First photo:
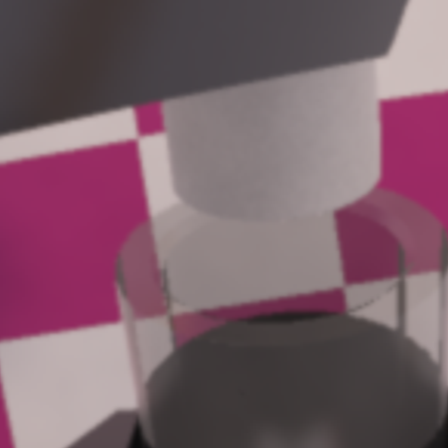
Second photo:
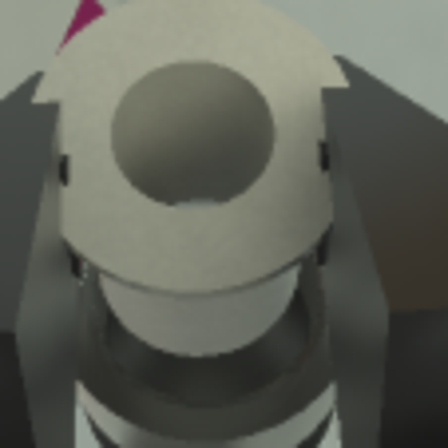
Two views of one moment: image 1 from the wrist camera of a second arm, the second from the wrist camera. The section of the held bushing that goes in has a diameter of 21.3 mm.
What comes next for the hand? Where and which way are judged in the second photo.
It's lined up and straight, so slide it straight in.

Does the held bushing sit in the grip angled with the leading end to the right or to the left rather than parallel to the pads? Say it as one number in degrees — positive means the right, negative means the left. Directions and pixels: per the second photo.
0
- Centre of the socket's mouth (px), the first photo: (282, 250)
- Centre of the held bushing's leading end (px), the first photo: (275, 172)
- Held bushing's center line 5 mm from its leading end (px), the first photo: (272, 127)
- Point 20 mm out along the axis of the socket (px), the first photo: (268, 70)
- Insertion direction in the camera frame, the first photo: [0.10, 0.85, 0.52]
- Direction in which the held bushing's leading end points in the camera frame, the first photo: [0.10, 0.85, 0.52]
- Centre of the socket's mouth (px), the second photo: (206, 289)
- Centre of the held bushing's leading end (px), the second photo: (199, 260)
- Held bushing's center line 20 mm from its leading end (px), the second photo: (195, 187)
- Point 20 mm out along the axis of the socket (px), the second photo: (204, 223)
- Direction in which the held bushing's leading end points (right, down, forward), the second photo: [0.05, 0.56, 0.83]
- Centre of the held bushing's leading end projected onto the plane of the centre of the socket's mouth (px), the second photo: (200, 287)
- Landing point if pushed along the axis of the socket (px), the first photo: (281, 247)
